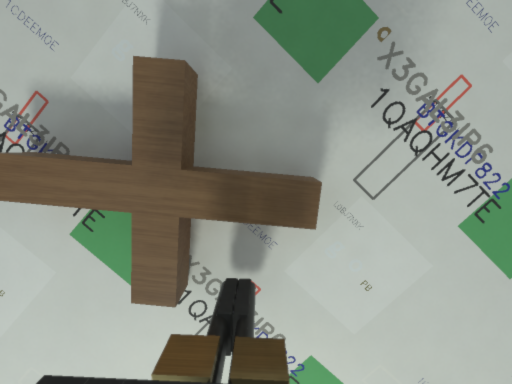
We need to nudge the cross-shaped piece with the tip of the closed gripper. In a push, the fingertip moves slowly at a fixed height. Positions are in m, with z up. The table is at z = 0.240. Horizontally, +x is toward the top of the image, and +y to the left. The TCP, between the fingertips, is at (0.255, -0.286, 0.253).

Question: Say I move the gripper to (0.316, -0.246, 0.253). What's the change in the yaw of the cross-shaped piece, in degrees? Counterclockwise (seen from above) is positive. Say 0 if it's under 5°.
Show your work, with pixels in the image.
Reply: The push goes from (238, 295) to (154, 177).
In the image, it goes mostly up.
The center of mass is at (164, 188).
The push's line passes through the center of mass.
Pushing up, through the center of mass, slides it with almost no turn.
Answer: 0
